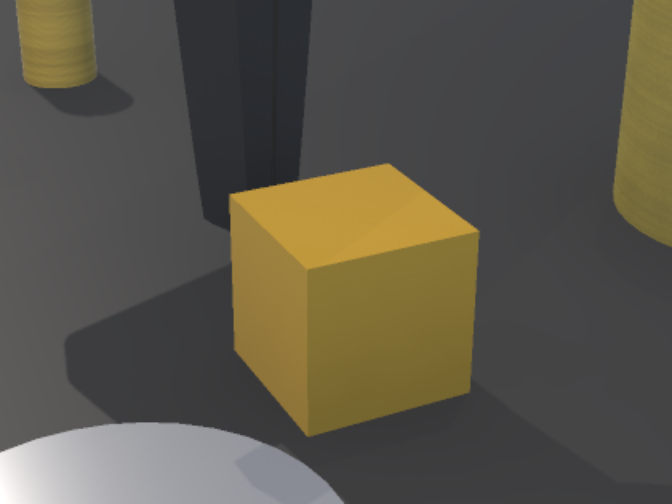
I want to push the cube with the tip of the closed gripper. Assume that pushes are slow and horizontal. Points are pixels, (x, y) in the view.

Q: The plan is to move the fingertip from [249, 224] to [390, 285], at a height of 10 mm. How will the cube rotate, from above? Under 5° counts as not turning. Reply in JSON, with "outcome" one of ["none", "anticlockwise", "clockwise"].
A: {"outcome": "clockwise"}
